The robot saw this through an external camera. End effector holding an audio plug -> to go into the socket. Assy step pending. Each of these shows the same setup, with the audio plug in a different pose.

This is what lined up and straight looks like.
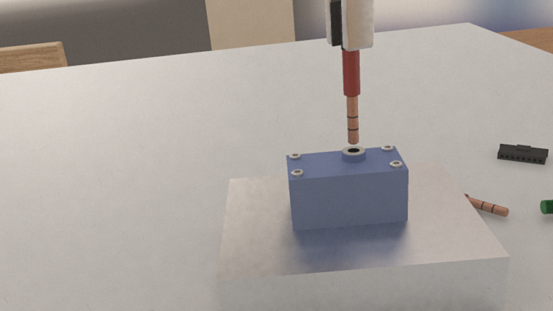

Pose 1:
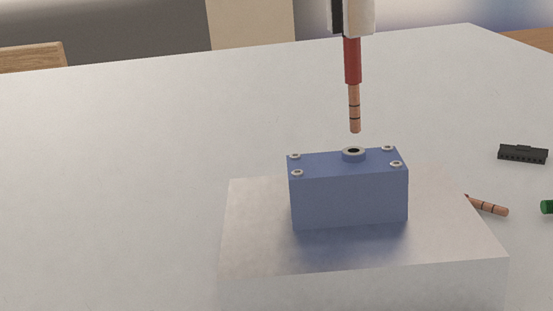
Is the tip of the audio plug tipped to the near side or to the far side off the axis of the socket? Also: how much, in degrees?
0 deg
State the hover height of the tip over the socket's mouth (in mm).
11 mm

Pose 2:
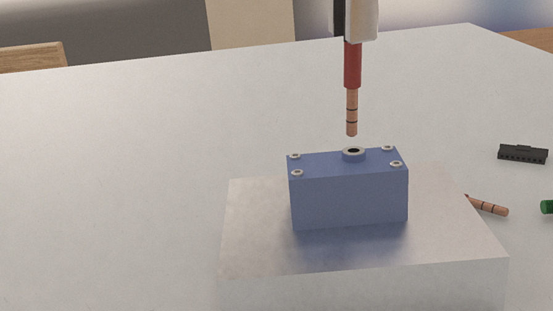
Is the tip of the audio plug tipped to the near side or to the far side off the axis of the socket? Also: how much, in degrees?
far side, 5 deg
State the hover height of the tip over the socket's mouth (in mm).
11 mm

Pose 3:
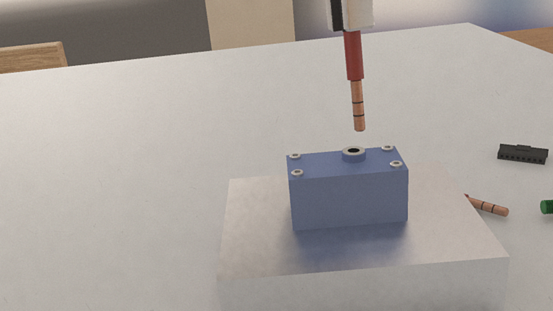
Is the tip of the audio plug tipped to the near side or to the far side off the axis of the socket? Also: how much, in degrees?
near side, 7 deg
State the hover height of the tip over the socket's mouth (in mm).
12 mm

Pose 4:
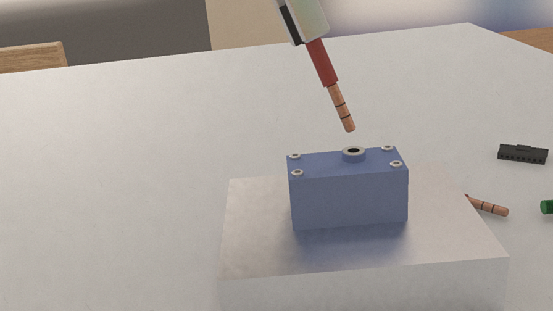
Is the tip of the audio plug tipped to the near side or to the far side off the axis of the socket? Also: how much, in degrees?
near side, 7 deg
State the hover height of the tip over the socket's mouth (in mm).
12 mm

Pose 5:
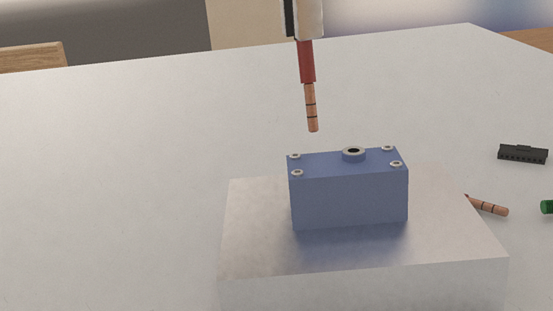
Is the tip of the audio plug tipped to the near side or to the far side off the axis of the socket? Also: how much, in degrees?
near side, 13 deg
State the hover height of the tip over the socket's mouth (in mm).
7 mm

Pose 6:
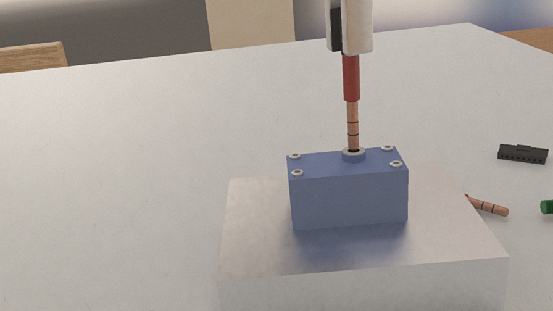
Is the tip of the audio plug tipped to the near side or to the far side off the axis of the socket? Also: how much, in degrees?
near side, 2 deg
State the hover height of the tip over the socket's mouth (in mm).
1 mm
